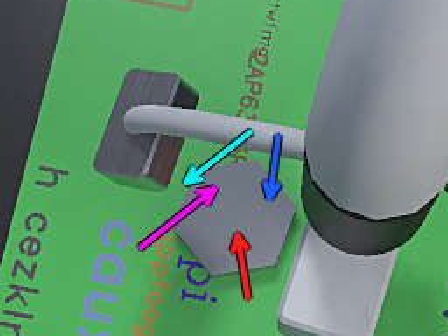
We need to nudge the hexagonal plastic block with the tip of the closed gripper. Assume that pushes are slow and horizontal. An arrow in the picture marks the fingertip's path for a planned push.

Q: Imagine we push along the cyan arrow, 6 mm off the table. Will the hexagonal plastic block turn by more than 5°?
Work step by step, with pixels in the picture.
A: The push goes from [250, 131] to [186, 182].
In the picture, it goes mostly left.
The center of mass is at [235, 218].
The push's line passes above the center of mass.
Pushing left, above the center of mass, turns it counterclockwise.
Answer: Yes
